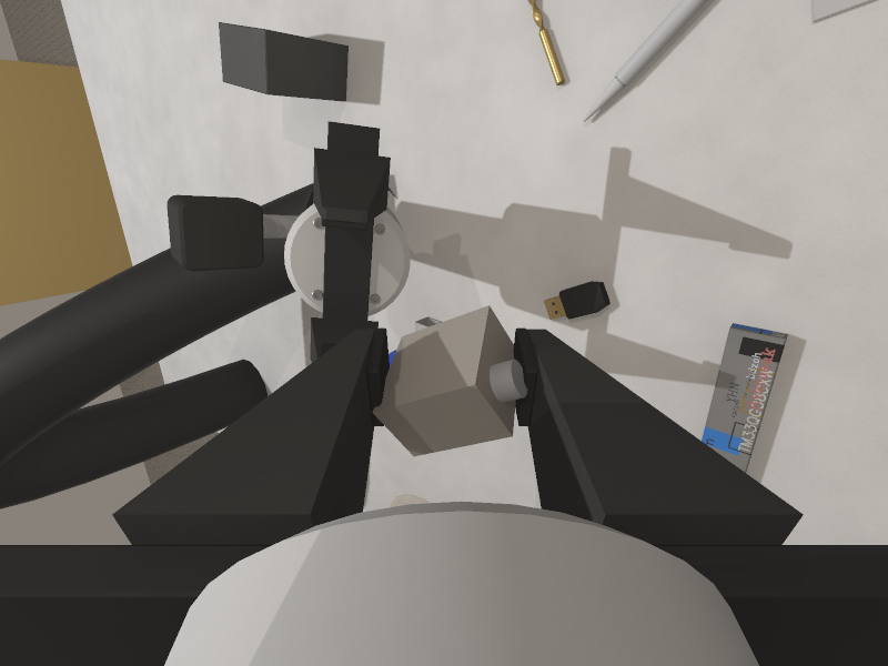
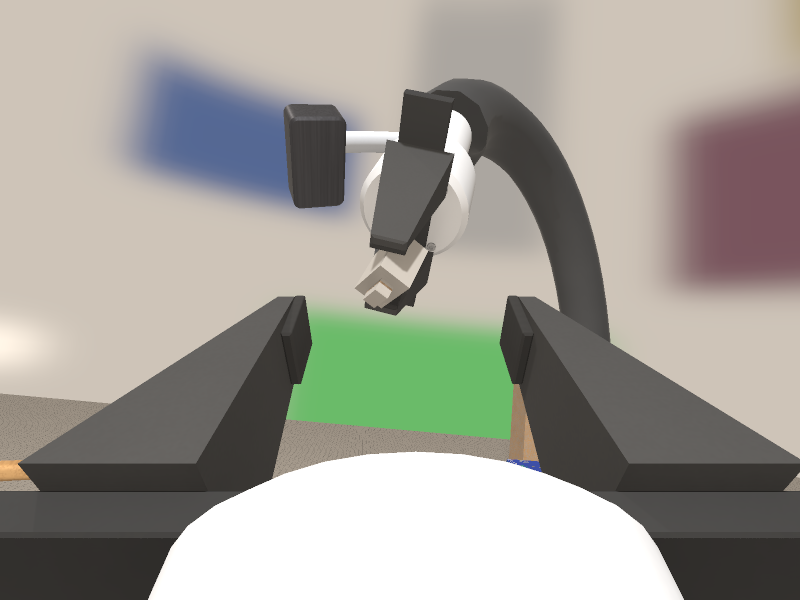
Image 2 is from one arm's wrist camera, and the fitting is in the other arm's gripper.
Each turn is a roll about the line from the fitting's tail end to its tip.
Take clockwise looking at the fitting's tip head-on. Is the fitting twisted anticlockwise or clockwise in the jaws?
Clockwise
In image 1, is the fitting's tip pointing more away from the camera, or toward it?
Away
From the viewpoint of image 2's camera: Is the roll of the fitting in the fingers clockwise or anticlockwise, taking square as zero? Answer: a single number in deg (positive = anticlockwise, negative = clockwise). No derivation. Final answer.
-31
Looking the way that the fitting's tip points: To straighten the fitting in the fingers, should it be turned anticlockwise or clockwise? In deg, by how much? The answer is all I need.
31° clockwise
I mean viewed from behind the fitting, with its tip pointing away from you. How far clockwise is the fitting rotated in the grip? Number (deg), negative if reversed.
-31
